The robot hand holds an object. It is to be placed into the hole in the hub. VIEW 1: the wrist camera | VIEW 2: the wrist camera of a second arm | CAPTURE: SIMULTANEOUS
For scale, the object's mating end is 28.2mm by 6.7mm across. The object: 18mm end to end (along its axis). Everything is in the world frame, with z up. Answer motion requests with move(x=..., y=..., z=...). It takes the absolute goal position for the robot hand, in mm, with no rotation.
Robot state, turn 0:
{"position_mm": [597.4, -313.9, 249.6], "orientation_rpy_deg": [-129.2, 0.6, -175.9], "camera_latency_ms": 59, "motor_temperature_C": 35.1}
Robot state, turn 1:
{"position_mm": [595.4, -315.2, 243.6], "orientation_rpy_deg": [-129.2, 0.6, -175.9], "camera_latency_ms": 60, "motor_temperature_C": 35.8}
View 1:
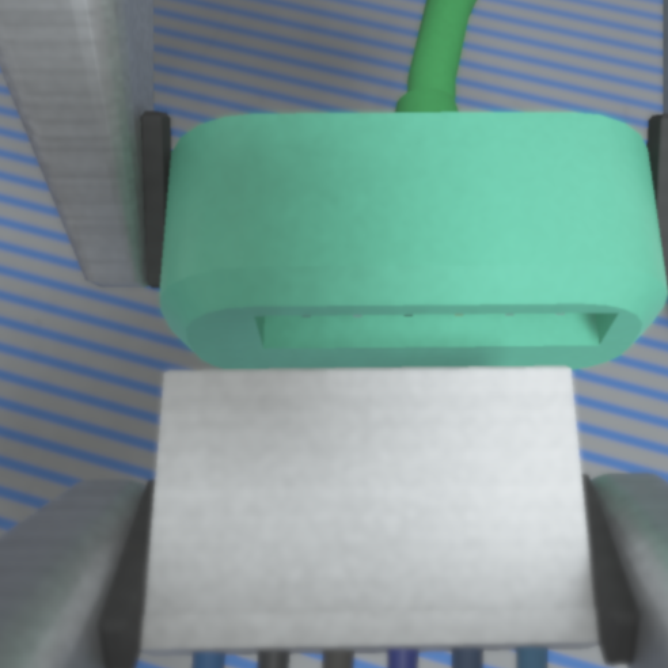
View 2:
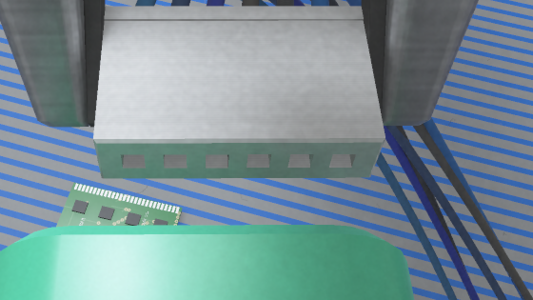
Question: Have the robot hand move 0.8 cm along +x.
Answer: move(x=603.4, y=-315.2, z=243.6)

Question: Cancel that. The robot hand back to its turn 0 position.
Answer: move(x=597.4, y=-313.9, z=249.6)
